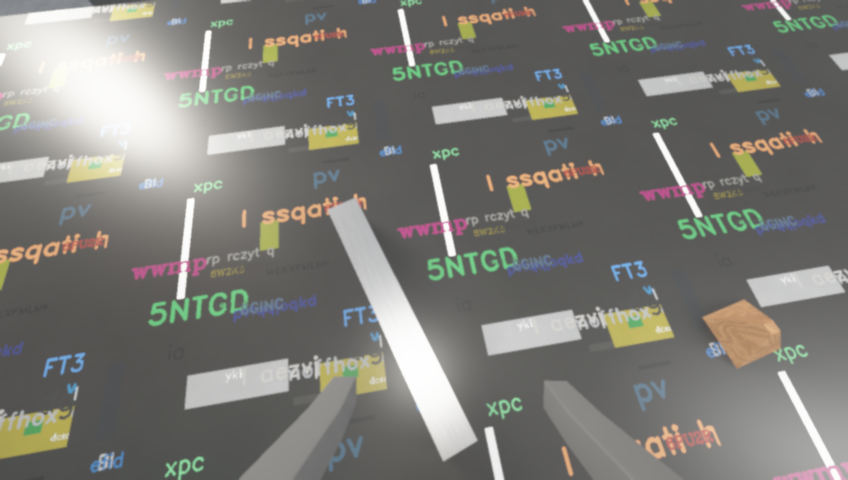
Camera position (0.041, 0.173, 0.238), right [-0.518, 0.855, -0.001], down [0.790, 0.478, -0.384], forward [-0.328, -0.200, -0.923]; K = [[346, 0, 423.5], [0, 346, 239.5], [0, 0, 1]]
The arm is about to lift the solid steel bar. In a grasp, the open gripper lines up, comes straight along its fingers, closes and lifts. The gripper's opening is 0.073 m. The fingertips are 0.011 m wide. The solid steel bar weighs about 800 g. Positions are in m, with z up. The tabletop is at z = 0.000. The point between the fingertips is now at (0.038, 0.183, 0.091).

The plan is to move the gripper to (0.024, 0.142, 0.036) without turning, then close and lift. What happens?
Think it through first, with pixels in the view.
Open fingertips: (329, 325) and (456, 328)
Their height above the table: 0.036 m
Way in: clear.
Between the pads: nothing. They close 0.003 m short of it.
Answer: The fingers miss it, and close on air.
